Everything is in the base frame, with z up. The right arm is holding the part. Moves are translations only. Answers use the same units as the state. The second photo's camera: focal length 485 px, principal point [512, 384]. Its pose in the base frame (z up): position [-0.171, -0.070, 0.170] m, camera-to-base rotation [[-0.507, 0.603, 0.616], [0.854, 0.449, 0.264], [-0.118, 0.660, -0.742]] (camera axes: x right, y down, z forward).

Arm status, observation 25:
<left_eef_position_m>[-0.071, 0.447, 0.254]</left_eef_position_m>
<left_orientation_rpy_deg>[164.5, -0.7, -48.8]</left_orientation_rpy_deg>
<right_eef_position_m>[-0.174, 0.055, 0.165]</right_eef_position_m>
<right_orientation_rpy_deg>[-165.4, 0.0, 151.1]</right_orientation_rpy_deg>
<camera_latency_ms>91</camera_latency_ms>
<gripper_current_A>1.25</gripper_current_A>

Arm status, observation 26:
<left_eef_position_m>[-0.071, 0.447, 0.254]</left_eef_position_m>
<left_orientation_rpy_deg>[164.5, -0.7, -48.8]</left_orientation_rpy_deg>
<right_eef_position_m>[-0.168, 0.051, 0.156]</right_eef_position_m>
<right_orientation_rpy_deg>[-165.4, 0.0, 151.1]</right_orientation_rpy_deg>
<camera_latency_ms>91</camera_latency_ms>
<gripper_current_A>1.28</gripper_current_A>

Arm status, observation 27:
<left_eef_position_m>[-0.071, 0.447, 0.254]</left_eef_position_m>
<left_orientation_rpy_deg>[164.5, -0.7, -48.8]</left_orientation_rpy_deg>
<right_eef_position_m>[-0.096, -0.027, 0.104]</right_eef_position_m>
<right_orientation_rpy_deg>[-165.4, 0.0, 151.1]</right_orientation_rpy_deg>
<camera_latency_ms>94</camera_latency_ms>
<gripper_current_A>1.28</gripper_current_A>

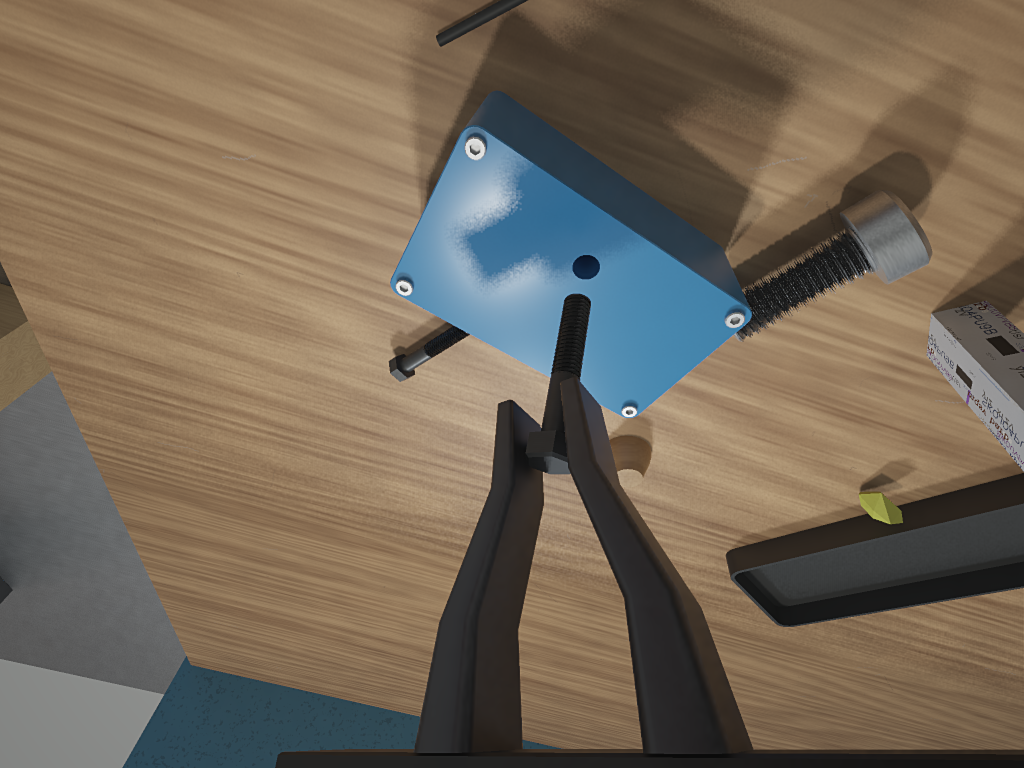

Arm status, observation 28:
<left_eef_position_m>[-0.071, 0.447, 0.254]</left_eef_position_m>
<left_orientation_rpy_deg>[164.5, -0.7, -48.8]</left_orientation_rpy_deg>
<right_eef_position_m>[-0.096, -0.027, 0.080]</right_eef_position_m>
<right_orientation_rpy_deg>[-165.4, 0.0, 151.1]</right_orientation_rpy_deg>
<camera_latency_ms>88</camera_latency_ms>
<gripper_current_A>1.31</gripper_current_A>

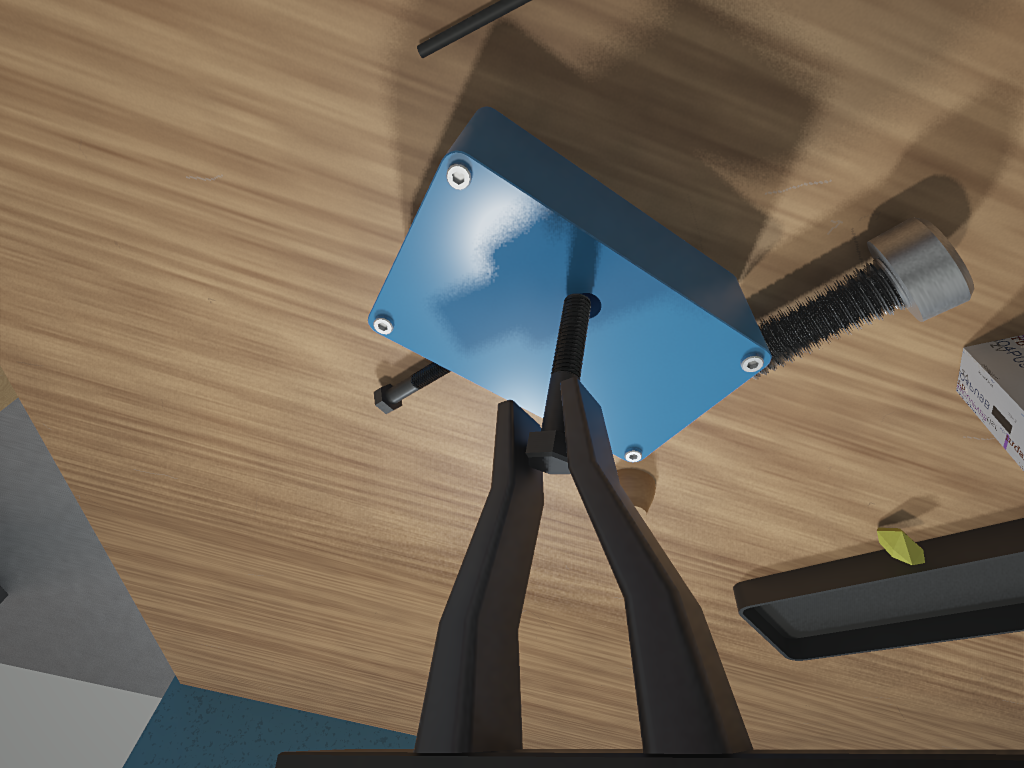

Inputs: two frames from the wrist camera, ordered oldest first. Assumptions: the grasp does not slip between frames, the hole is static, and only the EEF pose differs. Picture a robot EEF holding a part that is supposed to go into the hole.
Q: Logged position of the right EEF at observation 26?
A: [-0.168, 0.051, 0.156]
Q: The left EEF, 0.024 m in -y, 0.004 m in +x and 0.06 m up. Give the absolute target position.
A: [-0.067, 0.423, 0.314]
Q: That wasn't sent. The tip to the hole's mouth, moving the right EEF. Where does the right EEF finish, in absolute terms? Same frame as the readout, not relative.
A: [-0.095, -0.023, 0.078]
